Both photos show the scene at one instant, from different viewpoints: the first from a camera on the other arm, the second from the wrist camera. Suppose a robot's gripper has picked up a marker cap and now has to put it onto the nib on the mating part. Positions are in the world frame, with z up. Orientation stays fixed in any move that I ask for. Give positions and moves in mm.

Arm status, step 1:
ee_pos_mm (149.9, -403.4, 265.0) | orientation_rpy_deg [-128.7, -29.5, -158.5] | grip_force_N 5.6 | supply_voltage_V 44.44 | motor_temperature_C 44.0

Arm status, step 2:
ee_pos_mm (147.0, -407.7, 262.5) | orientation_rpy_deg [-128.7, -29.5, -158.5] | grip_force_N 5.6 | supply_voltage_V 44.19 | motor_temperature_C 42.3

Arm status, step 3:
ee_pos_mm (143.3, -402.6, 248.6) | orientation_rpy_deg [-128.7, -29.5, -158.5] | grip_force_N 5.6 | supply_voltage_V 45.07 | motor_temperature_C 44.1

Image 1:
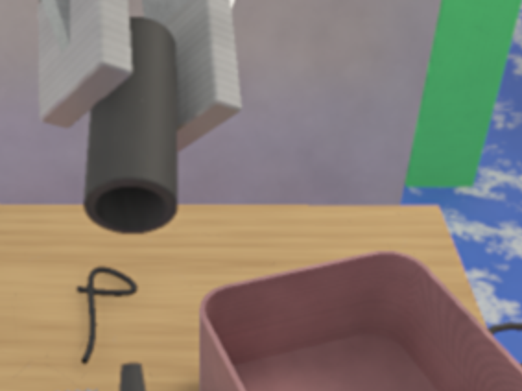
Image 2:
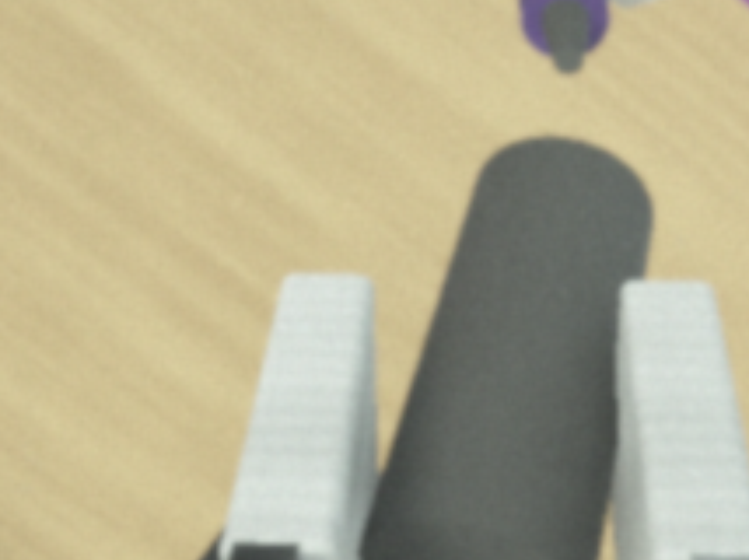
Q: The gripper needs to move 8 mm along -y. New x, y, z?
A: (143.3, -410.6, 248.6)

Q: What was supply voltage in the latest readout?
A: 45.07 V
